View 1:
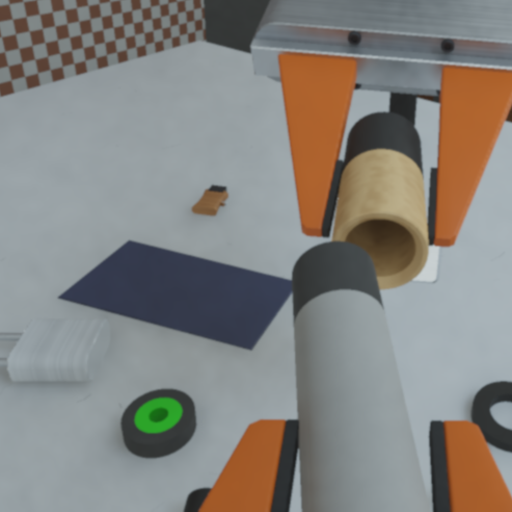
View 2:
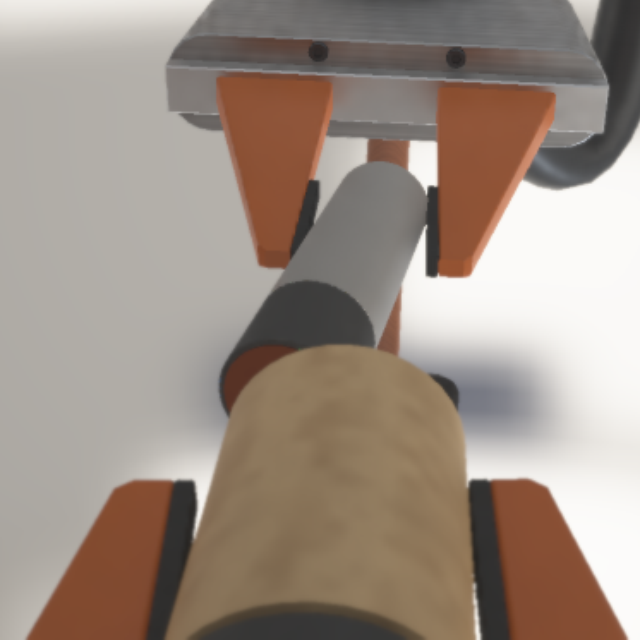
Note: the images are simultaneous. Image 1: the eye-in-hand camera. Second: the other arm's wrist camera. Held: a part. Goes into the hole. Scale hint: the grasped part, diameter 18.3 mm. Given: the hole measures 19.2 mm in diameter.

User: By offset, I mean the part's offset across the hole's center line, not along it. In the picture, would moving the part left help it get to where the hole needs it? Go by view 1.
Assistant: No
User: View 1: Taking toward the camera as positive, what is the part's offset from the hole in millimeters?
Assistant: 10.5 mm
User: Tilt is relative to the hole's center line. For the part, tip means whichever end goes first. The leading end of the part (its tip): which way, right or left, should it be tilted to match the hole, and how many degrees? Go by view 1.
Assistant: Right, 10°
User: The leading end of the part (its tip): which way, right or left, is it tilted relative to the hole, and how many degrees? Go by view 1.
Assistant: Left, 10°
